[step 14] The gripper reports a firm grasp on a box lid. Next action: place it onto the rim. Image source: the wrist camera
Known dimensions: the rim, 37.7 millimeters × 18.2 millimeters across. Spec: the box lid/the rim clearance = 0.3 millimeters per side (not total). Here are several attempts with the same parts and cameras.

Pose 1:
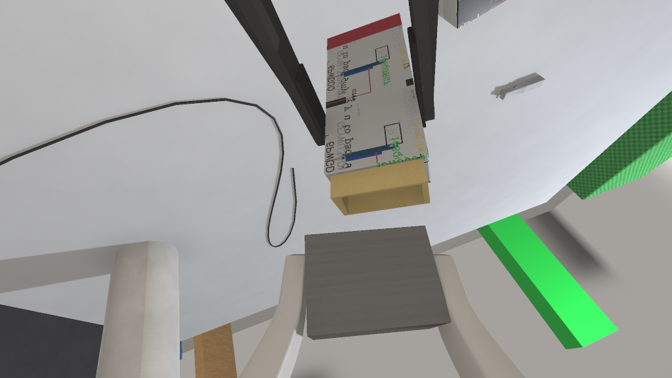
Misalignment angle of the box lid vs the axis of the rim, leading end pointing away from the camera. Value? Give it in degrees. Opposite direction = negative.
1.3
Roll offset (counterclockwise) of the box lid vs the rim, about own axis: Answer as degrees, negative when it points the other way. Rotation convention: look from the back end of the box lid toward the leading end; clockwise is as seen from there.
-19.7
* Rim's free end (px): (381, 200)
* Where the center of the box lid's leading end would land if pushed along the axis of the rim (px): (360, 201)
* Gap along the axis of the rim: 17 mm

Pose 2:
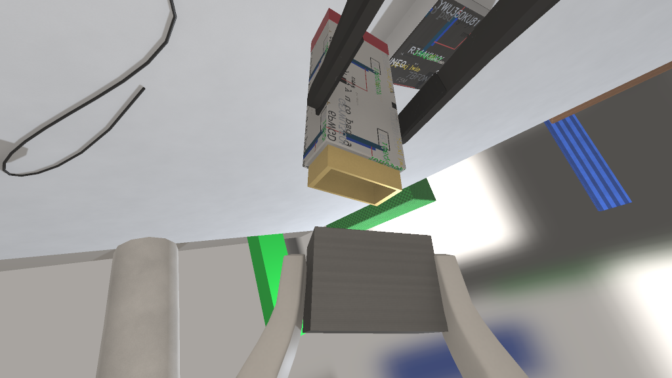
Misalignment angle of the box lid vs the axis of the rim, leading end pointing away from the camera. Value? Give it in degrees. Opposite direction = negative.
0.0
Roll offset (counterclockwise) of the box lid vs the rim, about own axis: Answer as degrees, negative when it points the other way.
18.5
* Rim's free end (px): (355, 188)
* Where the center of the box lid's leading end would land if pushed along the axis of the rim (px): (362, 184)
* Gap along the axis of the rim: 25 mm

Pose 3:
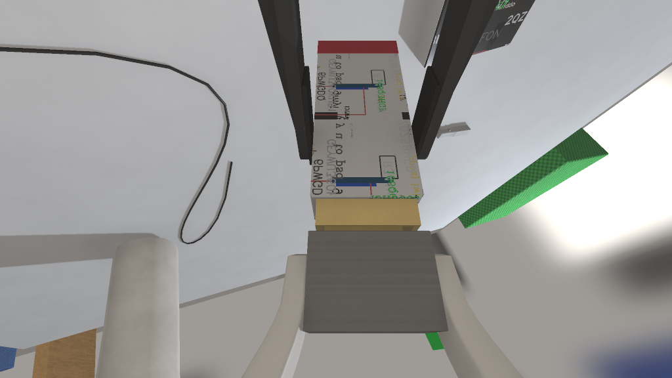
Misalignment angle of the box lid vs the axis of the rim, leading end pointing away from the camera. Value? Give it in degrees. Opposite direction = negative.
0.0
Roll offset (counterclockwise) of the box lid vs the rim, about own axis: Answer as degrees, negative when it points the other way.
0.0
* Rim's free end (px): (365, 234)
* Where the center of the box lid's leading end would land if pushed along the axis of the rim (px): (365, 234)
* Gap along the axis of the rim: 3 mm

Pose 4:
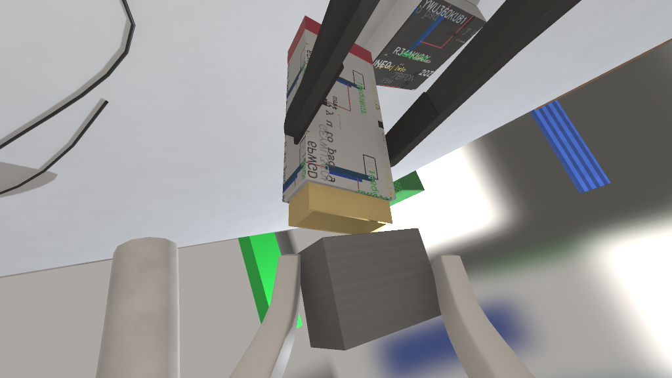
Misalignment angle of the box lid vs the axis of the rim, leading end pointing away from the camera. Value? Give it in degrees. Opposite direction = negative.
-6.7
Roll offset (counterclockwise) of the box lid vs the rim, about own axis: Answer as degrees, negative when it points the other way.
2.7
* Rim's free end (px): (341, 225)
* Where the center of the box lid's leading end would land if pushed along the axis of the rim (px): (356, 221)
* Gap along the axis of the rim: 8 mm

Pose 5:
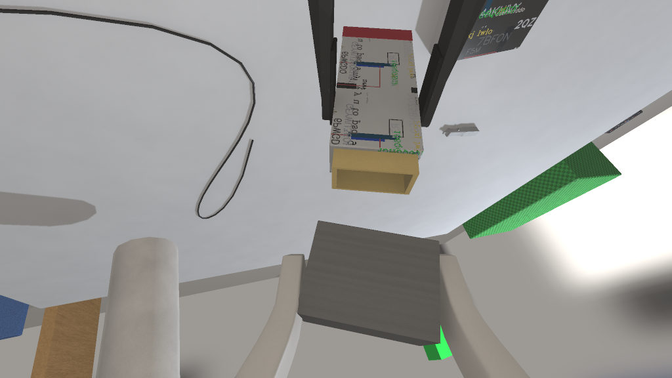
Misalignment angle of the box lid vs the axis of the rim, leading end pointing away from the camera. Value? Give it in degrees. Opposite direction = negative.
1.8
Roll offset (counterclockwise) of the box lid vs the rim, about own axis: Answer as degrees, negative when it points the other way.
1.5
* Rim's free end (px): (372, 181)
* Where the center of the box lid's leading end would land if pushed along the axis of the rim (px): (374, 173)
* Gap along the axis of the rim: 31 mm

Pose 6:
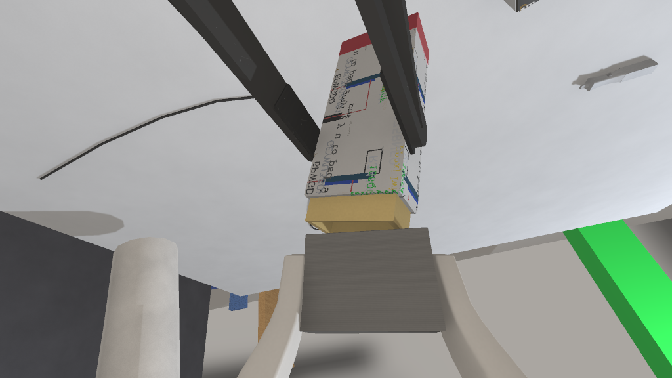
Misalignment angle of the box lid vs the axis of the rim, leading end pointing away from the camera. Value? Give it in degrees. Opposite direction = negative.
5.4
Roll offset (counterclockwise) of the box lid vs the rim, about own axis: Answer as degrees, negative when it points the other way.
-19.9
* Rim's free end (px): (355, 229)
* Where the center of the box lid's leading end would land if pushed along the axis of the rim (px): (368, 228)
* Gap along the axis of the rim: 5 mm
